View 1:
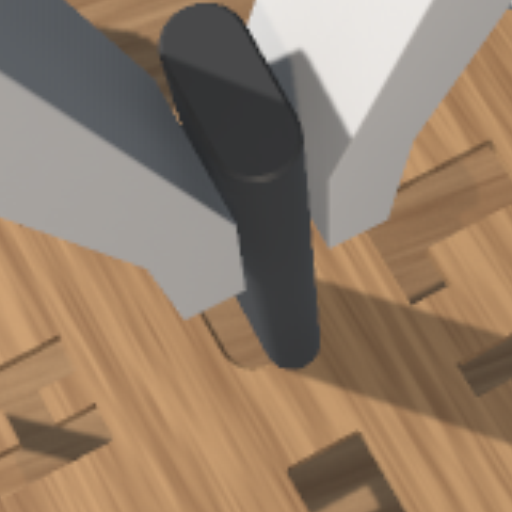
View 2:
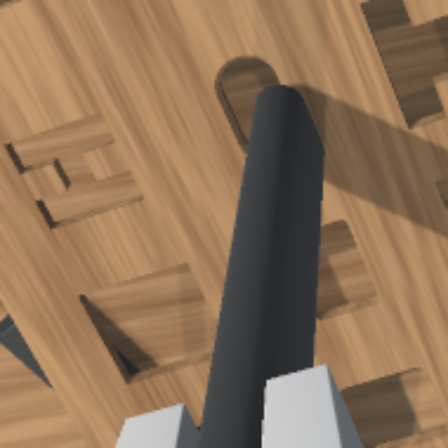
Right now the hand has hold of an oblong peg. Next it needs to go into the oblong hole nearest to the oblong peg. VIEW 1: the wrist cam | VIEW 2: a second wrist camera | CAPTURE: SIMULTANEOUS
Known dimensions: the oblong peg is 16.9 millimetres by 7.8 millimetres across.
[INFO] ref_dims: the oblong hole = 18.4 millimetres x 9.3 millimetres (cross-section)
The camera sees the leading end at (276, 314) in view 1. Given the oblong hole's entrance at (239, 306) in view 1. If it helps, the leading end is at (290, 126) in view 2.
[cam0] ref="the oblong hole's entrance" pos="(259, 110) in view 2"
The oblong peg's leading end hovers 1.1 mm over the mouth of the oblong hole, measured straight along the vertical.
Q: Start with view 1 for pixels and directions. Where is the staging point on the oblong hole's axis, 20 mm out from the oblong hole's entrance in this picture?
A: (230, 250)
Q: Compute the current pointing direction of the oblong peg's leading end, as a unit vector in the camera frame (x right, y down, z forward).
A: [0.01, 0.19, 0.98]
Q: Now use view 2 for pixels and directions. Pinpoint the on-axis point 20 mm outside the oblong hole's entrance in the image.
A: (250, 179)
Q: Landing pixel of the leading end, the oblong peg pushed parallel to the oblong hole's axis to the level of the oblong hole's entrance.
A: (290, 123)
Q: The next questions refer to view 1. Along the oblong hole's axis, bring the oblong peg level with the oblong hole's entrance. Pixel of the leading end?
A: (276, 317)
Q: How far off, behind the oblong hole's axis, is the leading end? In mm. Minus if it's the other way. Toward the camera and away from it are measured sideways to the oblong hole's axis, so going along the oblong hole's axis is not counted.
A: -2
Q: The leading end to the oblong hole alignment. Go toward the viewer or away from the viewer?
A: away
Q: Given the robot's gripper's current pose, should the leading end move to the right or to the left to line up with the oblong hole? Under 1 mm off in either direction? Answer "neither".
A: left
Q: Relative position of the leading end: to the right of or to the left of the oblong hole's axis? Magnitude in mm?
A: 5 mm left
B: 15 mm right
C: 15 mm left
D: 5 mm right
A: D
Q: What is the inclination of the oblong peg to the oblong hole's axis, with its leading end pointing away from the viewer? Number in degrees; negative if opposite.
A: 7
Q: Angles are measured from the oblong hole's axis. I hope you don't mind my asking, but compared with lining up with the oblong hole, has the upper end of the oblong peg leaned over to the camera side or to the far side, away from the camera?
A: Camera side
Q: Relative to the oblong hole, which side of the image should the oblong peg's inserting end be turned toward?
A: Left
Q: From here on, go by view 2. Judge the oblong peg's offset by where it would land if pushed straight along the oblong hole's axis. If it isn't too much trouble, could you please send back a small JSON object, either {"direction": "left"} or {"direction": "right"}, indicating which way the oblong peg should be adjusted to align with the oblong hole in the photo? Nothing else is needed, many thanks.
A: {"direction": "left"}
